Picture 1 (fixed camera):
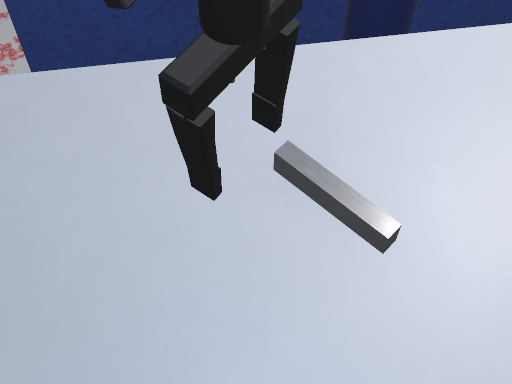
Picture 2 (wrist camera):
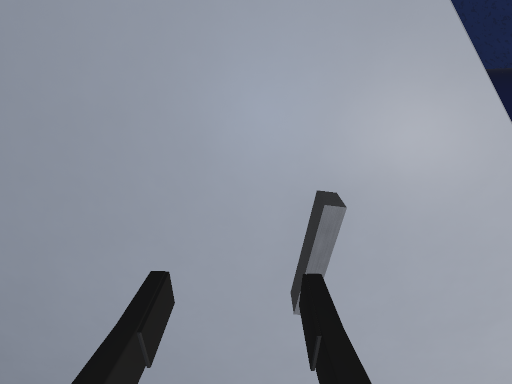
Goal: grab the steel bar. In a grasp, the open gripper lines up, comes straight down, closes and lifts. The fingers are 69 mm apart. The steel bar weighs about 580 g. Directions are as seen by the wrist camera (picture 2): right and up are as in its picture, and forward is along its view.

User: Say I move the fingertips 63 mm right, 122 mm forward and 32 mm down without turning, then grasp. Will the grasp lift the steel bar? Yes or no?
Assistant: Yes

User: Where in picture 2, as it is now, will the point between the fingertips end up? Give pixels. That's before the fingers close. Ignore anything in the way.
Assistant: [306, 272]

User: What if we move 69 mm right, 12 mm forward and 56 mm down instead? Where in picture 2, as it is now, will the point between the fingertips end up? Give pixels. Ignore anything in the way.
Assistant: [355, 374]

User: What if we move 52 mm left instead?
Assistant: [139, 288]

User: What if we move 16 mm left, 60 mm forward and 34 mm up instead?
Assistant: [222, 214]

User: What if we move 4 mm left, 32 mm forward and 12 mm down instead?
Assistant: [234, 286]

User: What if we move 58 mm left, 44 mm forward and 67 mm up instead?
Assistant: [161, 171]

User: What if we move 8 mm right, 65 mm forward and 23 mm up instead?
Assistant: [252, 227]

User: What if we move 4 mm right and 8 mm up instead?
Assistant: [243, 272]
